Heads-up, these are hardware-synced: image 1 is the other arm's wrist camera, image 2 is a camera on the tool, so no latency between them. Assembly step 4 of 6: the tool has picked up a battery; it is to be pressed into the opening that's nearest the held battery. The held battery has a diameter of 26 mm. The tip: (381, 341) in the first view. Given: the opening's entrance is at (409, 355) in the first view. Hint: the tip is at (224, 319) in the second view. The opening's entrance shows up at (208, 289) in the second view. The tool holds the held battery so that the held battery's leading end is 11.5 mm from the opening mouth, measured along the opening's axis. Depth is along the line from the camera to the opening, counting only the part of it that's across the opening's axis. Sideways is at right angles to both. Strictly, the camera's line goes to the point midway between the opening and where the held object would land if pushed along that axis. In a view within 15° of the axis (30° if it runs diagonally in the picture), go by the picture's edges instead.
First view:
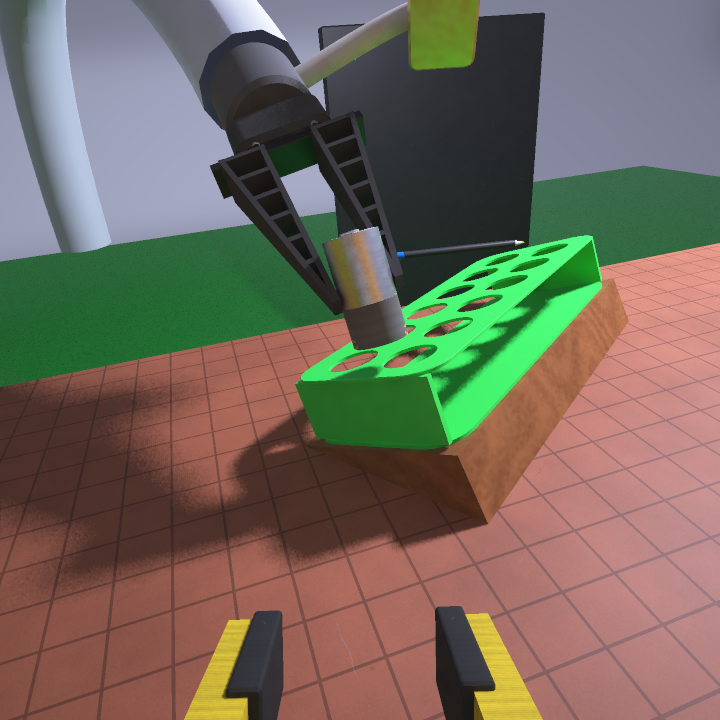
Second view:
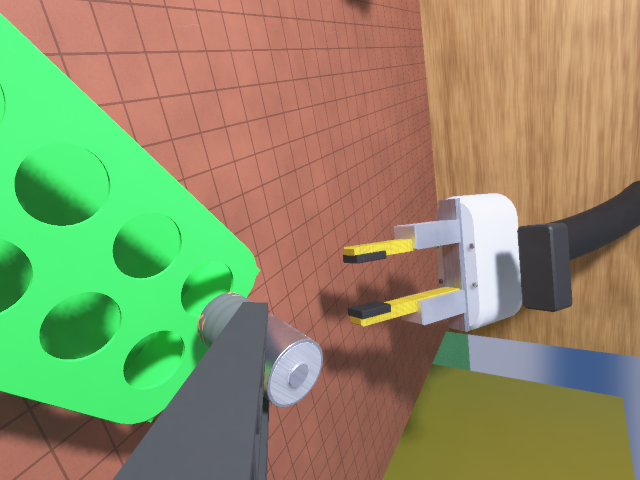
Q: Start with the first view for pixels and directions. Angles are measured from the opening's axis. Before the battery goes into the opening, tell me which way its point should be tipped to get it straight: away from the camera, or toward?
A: Away

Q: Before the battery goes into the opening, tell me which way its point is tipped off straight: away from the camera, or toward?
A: Toward

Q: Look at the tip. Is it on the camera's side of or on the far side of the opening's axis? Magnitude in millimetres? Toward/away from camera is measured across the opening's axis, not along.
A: Camera's side, 1.5 mm

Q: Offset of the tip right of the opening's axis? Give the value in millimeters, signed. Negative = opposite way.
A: -10.3

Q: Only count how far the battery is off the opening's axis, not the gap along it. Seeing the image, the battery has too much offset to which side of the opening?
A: The left
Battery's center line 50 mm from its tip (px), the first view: (349, 234)
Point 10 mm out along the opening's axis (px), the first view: (403, 336)
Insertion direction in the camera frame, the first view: [0.33, 0.91, 0.26]
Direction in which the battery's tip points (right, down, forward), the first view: [0.29, 0.94, 0.20]
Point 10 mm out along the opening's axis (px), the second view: (221, 297)
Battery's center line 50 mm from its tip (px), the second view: (297, 373)
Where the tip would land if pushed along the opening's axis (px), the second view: (210, 309)
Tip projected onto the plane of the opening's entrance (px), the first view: (388, 363)
